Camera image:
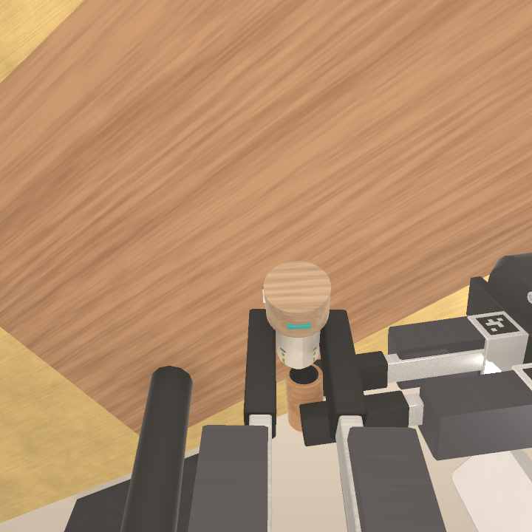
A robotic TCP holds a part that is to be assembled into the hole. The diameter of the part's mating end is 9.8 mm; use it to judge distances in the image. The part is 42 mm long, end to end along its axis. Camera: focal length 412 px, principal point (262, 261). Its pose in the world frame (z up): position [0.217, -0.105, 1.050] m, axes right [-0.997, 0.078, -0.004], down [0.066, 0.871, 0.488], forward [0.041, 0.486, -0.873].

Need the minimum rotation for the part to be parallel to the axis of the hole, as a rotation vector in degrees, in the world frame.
[20, 0, 0]
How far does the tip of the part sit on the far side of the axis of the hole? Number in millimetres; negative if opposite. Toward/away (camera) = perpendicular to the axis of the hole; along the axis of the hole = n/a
-0.8
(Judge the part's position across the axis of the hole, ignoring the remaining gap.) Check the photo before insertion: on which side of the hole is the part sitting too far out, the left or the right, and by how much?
The left, 1.8 mm
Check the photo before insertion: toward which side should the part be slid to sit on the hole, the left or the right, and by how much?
The right, 1.8 mm
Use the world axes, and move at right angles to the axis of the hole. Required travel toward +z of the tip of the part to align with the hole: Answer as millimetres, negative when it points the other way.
-0.7
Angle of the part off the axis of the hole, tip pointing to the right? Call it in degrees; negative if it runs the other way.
-1
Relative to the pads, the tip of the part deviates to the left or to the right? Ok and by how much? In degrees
right, 4°
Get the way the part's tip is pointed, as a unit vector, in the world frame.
[0.00, 0.95, -0.31]
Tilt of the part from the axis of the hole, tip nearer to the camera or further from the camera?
further
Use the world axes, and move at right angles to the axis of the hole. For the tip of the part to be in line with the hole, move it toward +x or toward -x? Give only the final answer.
-x
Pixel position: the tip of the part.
(298, 357)
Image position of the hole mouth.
(303, 373)
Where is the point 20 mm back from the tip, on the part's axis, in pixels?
(297, 327)
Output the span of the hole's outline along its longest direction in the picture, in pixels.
29 px
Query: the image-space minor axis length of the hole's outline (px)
20 px
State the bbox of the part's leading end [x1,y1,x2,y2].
[285, 346, 310, 369]
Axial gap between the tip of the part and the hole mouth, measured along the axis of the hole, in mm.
8.6 mm
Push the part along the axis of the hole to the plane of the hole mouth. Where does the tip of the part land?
(299, 375)
